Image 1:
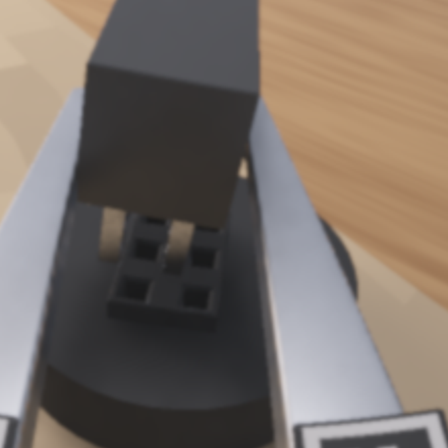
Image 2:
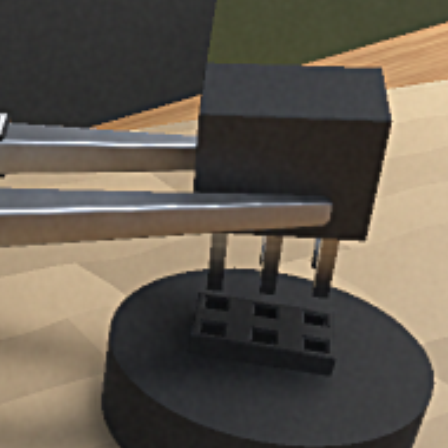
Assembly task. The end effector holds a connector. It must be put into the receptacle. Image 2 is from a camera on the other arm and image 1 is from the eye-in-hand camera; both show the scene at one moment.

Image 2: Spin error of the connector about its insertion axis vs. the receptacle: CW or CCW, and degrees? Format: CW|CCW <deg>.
CCW 2

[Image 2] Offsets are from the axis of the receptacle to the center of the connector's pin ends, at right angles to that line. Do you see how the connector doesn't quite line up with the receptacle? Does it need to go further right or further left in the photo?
It needs to go further right.

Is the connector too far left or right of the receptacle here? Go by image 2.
left

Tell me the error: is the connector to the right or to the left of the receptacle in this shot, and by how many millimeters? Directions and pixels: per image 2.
To the left, 2 millimeters

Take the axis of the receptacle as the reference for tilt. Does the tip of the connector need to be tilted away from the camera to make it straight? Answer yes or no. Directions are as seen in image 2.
no

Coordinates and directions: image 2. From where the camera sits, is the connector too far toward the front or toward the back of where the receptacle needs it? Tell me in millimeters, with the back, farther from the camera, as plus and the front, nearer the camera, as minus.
+5 mm

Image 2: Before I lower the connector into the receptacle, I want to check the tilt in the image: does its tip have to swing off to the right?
No

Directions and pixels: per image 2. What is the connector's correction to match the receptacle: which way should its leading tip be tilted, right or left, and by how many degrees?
Left, 4 degrees

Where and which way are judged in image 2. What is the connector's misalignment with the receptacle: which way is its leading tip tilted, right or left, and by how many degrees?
Right, 4 degrees

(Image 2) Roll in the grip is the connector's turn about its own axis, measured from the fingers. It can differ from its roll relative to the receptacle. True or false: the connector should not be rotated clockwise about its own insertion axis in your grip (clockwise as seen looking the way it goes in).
True

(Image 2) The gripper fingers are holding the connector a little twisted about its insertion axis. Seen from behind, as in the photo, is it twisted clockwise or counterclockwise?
Clockwise
